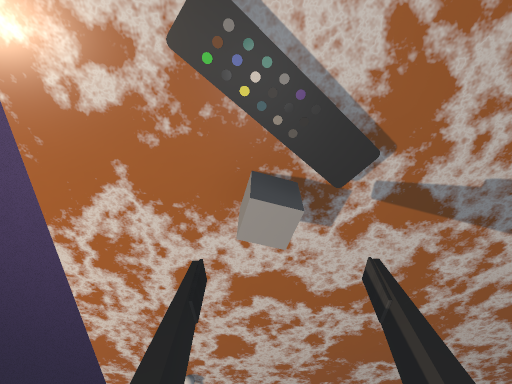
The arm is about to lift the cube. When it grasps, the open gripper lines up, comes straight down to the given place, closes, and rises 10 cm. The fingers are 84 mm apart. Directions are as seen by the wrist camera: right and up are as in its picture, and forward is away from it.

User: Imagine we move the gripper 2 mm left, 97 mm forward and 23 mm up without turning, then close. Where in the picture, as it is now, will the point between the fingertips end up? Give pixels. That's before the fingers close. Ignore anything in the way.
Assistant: (270, 210)

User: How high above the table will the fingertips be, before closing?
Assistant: 23 mm

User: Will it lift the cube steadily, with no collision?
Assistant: Yes.

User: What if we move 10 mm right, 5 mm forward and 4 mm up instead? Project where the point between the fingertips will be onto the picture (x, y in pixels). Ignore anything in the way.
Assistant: (301, 258)

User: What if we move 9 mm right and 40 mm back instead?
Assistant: (320, 301)

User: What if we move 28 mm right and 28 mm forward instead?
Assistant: (322, 255)

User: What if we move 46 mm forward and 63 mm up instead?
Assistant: (276, 160)

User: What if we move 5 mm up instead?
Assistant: (284, 258)

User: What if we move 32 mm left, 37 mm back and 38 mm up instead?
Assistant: (211, 199)

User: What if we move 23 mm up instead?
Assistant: (283, 225)
